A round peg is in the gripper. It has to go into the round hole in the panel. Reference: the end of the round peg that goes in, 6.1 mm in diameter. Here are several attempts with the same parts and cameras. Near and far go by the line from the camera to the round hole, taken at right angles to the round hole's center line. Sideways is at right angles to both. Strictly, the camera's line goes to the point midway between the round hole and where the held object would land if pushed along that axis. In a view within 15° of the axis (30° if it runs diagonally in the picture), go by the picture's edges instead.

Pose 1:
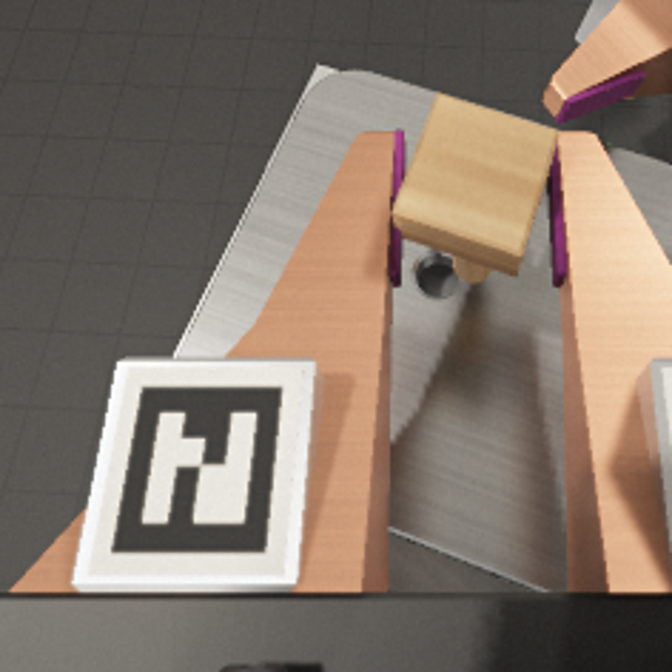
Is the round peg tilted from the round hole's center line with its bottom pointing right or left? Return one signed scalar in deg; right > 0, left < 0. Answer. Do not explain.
0.2
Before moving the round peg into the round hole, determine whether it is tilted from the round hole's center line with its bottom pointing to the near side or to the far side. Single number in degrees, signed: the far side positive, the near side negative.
5.3
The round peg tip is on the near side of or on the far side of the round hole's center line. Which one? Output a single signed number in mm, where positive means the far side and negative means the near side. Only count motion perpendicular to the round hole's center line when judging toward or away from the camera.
-1.0
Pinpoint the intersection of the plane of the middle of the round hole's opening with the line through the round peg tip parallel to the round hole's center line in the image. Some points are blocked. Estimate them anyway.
(472, 280)

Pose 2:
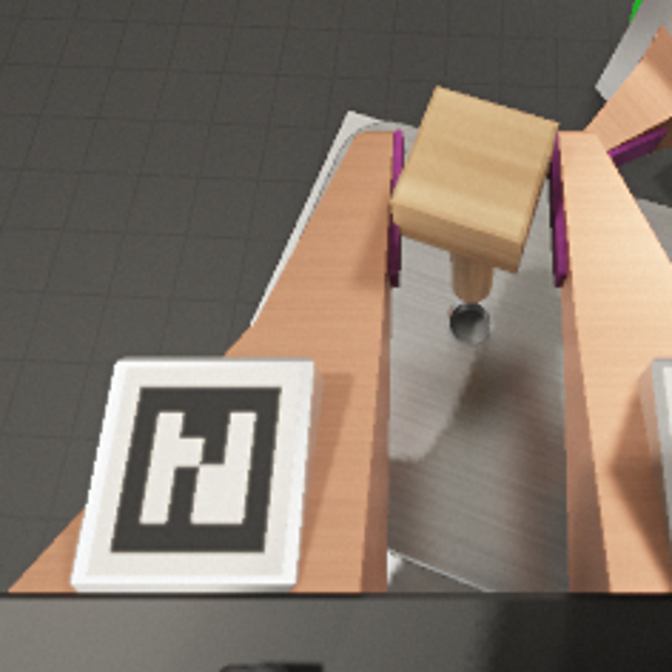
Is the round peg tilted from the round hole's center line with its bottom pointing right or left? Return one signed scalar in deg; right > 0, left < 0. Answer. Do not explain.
0.0
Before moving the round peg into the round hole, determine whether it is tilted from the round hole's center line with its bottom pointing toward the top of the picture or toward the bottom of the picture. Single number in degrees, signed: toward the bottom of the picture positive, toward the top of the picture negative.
0.0
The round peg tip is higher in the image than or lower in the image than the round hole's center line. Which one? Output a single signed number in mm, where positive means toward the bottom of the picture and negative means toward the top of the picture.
0.0
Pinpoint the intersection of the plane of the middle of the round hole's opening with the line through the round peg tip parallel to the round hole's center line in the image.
(470, 321)

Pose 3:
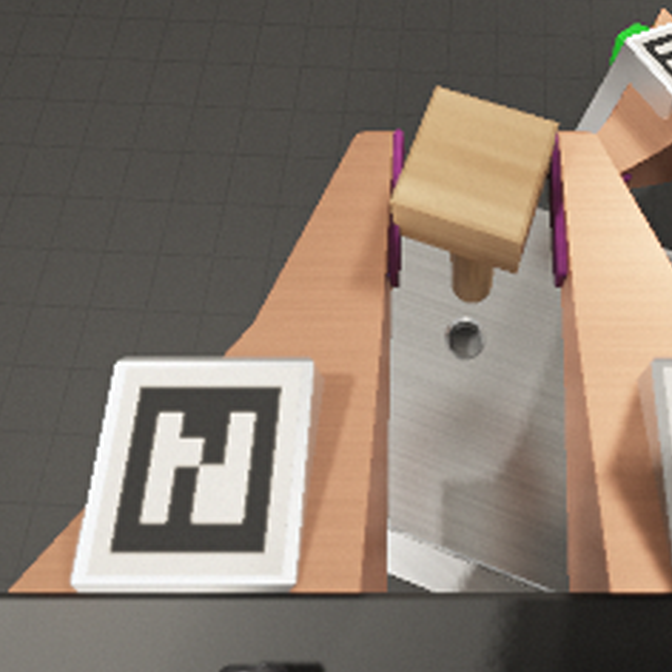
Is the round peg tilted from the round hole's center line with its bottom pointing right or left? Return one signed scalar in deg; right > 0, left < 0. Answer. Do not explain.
0.0
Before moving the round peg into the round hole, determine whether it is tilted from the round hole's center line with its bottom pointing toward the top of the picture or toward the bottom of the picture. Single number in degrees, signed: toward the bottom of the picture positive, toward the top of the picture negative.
0.0
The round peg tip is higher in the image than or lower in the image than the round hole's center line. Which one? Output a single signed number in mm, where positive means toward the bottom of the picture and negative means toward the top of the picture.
4.3
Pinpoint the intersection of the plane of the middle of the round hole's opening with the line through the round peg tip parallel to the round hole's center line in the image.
(468, 361)

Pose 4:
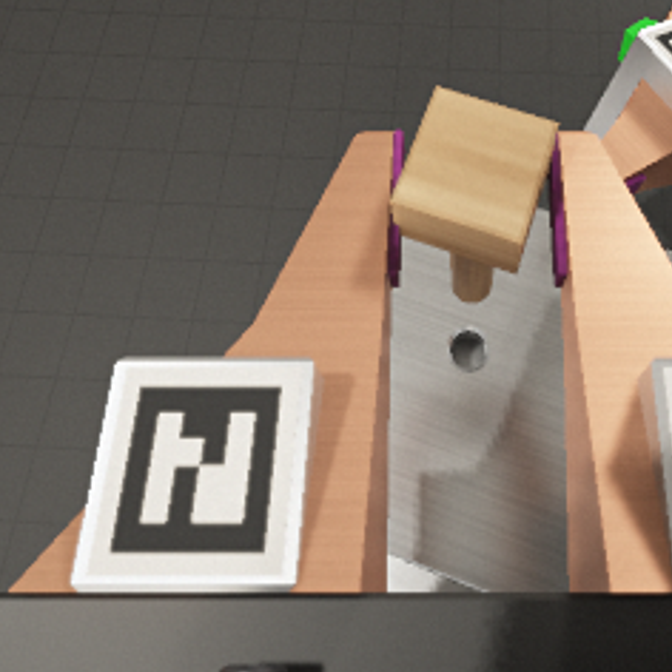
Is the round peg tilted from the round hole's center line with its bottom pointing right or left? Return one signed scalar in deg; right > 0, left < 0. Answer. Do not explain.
0.0
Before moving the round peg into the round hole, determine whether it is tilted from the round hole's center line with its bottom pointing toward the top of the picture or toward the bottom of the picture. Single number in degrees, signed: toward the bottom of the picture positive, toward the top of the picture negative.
0.0
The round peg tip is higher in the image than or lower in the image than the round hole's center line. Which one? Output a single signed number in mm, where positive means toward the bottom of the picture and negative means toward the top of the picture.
0.1
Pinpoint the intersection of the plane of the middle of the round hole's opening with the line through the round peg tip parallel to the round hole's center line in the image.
(468, 349)

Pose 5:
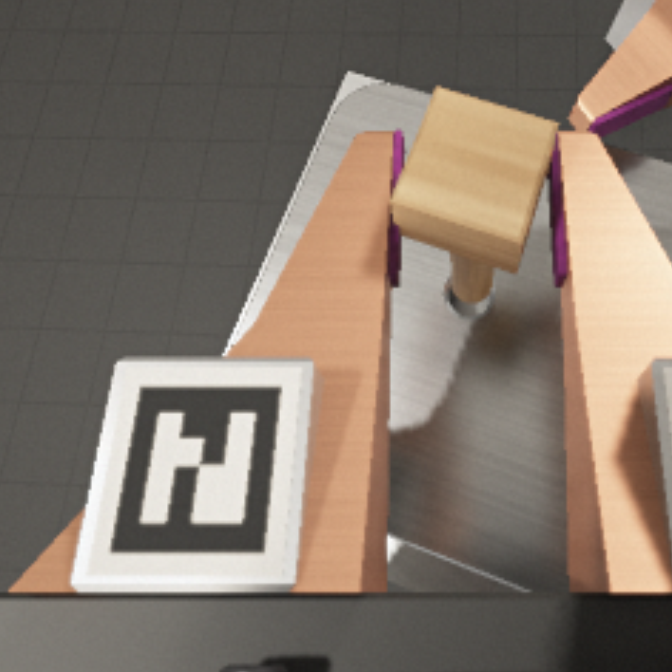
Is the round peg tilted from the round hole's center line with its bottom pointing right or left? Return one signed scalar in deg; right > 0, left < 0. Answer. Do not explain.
-3.8
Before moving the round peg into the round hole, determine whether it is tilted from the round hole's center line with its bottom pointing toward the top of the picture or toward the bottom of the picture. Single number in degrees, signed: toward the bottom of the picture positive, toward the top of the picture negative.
3.8
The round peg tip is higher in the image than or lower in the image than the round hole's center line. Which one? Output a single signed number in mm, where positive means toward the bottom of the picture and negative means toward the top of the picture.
0.9
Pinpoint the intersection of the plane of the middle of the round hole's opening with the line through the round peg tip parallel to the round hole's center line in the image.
(475, 299)

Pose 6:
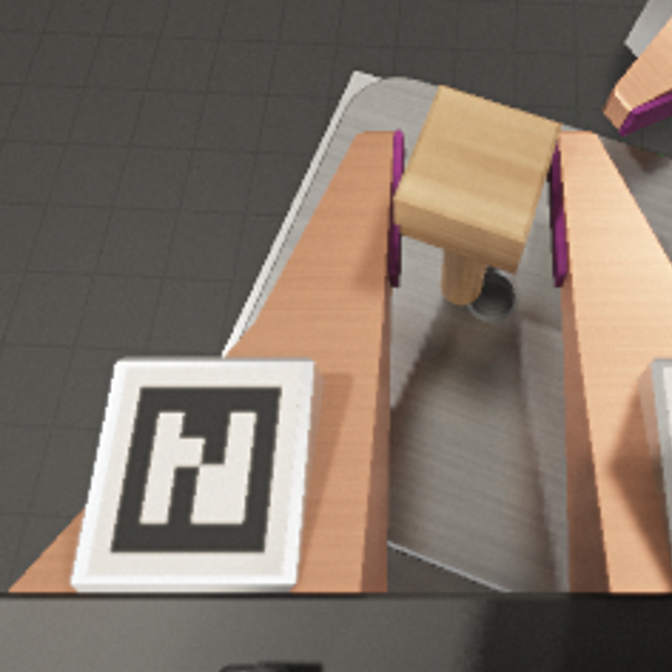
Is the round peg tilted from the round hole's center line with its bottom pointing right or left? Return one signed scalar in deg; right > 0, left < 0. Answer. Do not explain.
-2.5
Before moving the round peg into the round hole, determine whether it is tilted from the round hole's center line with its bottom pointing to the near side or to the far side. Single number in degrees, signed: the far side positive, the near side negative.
-0.8
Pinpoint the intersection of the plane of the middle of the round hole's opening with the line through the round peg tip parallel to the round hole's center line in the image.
(460, 292)

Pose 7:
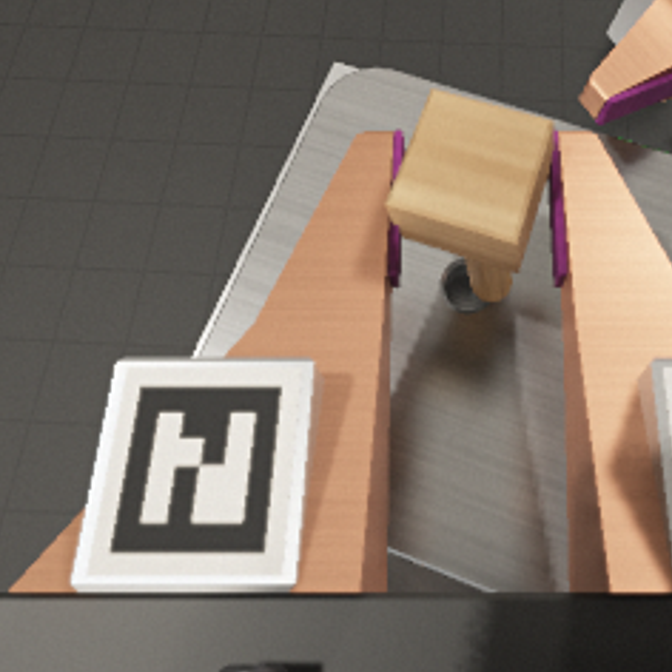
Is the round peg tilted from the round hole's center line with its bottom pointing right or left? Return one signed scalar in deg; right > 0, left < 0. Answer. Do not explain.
4.5
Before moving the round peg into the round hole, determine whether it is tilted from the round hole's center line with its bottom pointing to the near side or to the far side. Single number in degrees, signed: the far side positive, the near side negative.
0.6
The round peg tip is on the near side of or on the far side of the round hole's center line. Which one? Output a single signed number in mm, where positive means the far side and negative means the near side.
0.5
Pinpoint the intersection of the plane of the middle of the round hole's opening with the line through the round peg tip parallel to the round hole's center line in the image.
(491, 284)

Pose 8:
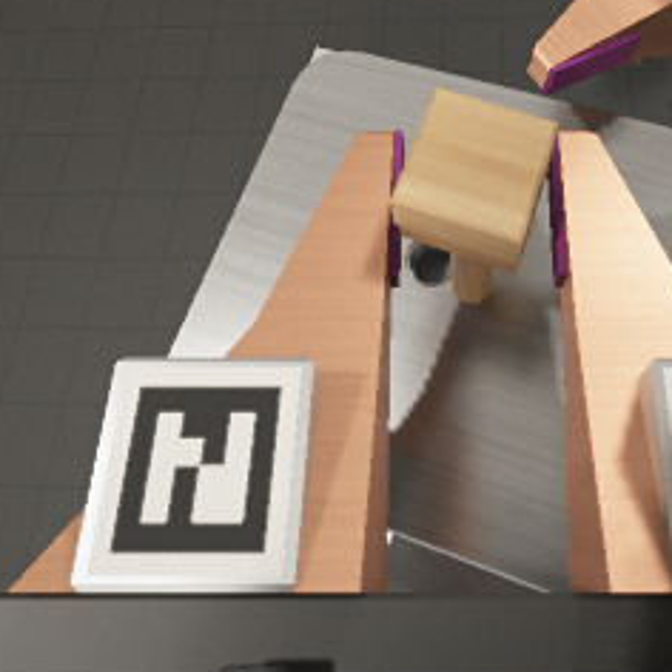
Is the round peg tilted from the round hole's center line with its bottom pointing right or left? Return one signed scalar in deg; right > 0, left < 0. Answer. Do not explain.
-6.6
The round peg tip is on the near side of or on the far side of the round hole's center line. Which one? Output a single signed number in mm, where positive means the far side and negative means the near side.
-5.9
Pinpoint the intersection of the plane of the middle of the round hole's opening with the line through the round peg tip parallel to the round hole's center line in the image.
(472, 284)
